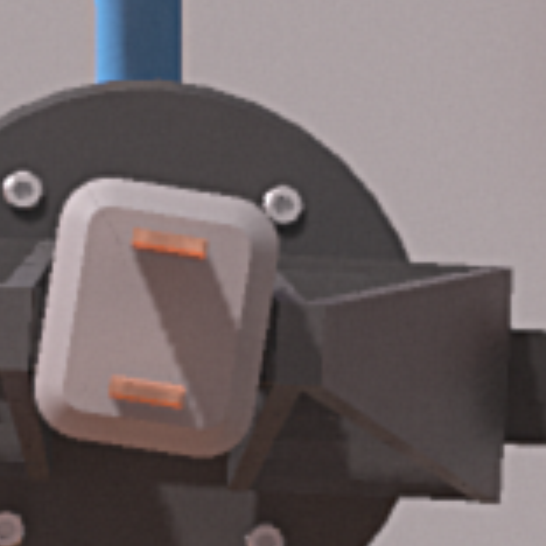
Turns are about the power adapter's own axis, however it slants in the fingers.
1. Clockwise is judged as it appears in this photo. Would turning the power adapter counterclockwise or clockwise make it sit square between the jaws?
counterclockwise
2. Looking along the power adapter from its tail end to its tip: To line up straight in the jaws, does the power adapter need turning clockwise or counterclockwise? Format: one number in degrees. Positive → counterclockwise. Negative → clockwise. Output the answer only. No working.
-5.8
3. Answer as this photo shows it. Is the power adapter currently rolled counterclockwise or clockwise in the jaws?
clockwise
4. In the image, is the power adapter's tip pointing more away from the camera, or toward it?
toward
